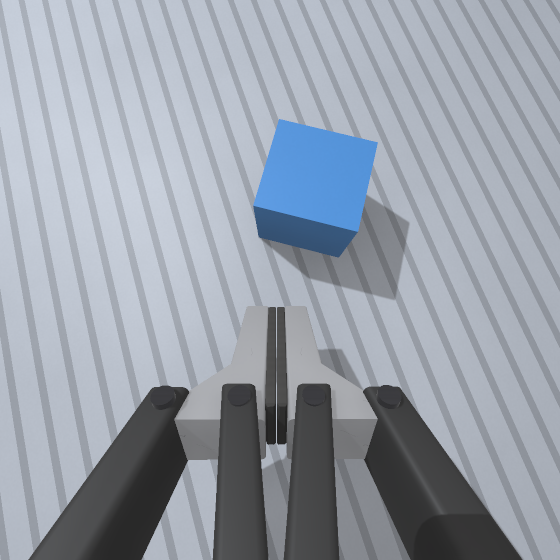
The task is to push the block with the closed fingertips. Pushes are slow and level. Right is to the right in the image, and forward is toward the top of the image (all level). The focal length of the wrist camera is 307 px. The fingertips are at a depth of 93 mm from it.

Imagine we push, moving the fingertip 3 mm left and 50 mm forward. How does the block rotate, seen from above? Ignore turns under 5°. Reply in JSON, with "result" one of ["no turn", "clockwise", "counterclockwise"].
{"result": "clockwise"}

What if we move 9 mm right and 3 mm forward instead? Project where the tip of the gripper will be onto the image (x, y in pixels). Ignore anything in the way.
[305, 315]

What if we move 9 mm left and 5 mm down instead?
[247, 327]

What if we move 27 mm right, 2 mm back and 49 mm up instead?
[460, 324]

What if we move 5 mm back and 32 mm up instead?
[276, 345]

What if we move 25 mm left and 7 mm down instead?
[199, 327]
